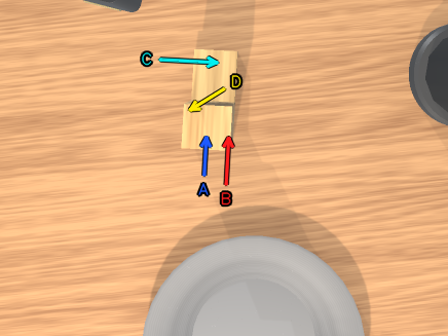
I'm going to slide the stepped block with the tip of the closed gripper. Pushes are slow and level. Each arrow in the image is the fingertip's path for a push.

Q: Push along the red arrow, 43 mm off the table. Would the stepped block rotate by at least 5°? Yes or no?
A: Yes
